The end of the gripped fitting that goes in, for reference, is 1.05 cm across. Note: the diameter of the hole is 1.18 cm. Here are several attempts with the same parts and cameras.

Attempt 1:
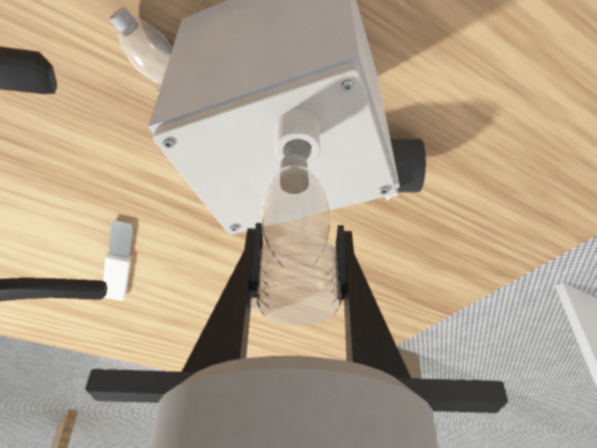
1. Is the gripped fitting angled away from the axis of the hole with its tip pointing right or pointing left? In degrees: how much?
left, 2°
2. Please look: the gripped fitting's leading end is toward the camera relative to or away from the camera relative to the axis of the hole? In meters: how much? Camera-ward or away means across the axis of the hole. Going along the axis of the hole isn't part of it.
toward, 0.002 m
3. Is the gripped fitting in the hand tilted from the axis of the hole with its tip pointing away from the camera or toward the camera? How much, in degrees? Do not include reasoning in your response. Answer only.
0°
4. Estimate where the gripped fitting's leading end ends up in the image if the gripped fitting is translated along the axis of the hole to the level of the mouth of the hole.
[293, 146]

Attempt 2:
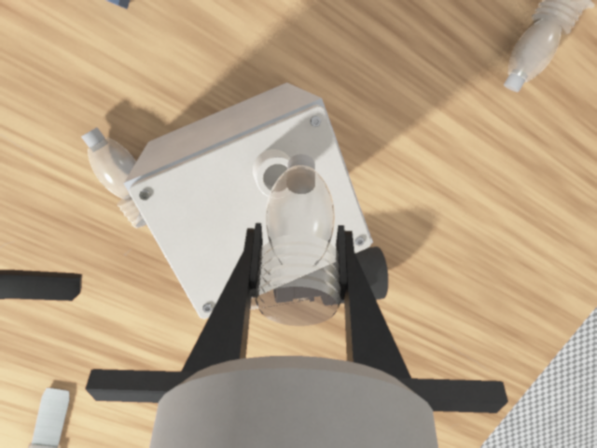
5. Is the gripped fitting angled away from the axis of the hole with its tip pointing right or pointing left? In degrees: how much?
right, 10°
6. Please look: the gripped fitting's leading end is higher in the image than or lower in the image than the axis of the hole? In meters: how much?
higher, 0.009 m
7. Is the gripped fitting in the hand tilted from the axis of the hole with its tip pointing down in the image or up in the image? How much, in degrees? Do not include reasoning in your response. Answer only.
up, 30°
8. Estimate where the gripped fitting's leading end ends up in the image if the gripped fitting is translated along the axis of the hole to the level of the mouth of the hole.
[294, 155]

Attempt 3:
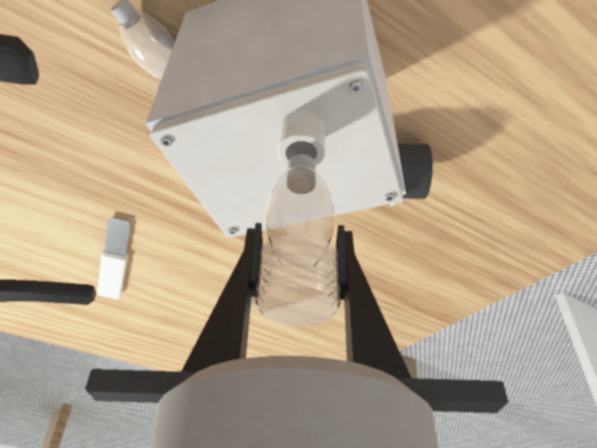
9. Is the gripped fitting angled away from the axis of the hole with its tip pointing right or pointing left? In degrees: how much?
0°
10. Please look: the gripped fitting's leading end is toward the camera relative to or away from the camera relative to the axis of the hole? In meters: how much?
away, 0.003 m
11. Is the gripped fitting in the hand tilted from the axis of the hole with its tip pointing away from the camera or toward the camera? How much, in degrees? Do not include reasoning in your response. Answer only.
0°
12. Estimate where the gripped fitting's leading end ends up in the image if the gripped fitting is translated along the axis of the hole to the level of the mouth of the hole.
[301, 160]

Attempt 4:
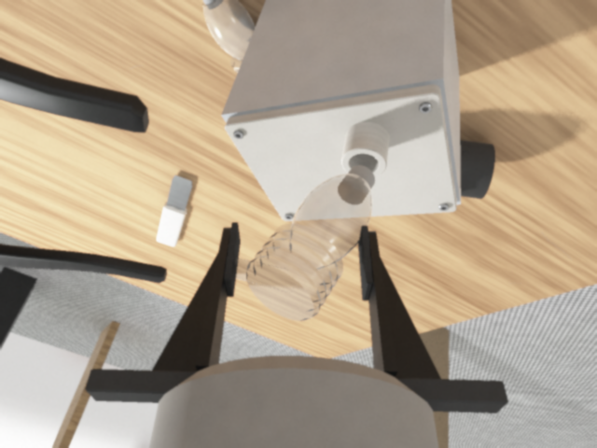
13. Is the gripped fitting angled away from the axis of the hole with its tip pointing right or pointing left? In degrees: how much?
right, 19°
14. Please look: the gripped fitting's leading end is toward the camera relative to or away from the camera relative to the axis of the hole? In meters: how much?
toward, 0.004 m
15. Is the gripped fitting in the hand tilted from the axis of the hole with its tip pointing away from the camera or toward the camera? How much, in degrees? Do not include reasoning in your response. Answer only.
away, 10°
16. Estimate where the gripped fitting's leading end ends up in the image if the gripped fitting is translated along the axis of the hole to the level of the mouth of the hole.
[365, 157]

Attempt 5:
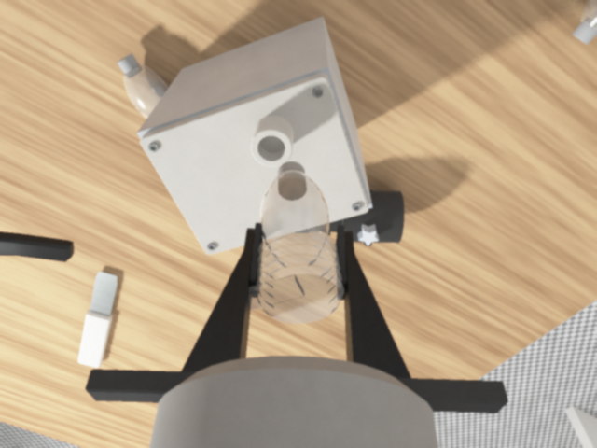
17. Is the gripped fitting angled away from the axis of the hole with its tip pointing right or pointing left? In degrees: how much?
left, 5°
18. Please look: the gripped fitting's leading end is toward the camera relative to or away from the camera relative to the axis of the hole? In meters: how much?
toward, 0.002 m
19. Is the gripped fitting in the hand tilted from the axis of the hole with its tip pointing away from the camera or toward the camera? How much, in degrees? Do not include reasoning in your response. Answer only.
toward, 7°
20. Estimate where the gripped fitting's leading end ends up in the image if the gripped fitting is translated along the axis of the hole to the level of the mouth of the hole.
[292, 146]

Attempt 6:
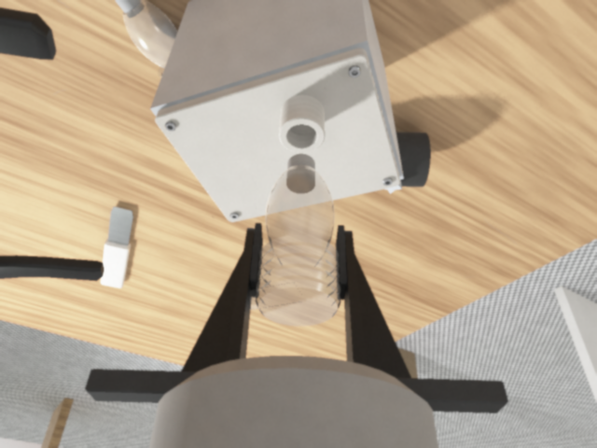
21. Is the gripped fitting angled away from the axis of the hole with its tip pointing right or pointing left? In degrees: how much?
0°
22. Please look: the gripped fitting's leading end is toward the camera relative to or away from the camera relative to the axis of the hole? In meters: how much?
away, 0.003 m
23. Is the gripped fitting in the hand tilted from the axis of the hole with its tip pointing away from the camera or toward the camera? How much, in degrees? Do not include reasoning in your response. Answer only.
0°
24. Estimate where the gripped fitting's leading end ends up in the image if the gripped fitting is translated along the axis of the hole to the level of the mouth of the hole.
[301, 143]
